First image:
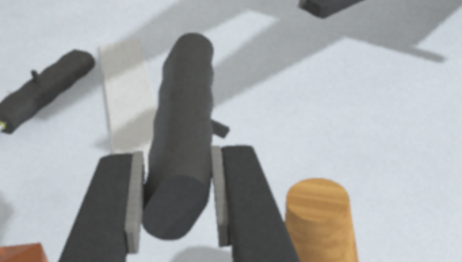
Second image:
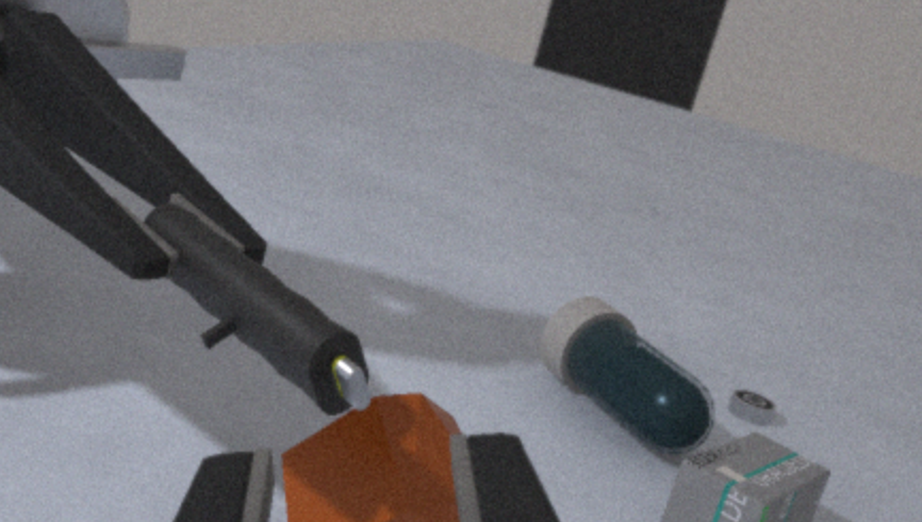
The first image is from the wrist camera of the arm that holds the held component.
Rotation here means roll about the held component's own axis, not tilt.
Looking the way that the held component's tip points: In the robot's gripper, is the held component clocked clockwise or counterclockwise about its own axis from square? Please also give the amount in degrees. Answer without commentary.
31° clockwise
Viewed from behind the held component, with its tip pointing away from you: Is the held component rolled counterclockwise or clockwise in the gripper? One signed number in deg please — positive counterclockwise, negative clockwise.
-31
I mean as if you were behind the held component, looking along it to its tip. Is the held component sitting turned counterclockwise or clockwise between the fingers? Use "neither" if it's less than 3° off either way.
clockwise
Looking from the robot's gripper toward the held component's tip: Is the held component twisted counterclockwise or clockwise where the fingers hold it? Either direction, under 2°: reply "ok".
clockwise
